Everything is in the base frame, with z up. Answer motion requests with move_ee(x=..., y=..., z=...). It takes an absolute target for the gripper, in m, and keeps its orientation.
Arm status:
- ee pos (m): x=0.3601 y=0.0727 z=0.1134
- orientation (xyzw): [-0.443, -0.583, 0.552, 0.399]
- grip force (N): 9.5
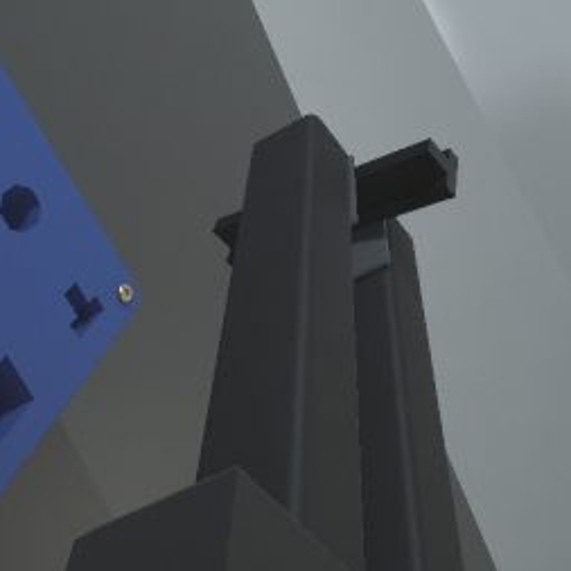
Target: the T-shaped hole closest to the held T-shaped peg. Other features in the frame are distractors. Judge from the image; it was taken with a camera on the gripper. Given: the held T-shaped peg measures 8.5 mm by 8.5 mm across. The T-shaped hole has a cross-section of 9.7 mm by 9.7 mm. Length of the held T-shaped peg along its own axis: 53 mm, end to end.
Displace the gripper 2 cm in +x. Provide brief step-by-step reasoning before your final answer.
Now at x=0.3601 y=0.0727 z=0.1134
Move by x=0.0200 y=0.0000 z=0.0000
x: 0.3601 + 0.0200 = 0.3801
y: 0.0727 + 0.0000 = 0.0727
z: 0.1134 + 0.0000 = 0.1134
=> move_ee(x=0.3801, y=0.0727, z=0.1134)

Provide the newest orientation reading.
[-0.443, -0.583, 0.552, 0.399]

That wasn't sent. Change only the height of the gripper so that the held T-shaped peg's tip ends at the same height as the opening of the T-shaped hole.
move_ee(x=0.3601, y=0.0727, z=0.0704)
